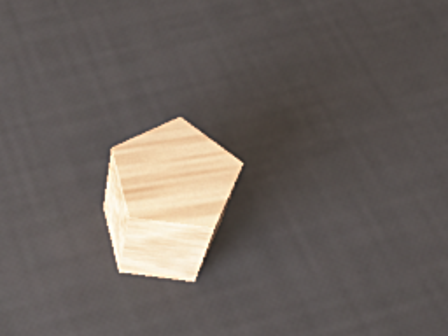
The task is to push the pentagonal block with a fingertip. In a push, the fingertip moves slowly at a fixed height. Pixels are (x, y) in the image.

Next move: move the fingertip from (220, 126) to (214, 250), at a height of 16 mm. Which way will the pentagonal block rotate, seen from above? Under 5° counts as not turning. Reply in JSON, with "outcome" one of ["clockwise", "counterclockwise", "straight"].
{"outcome": "clockwise"}
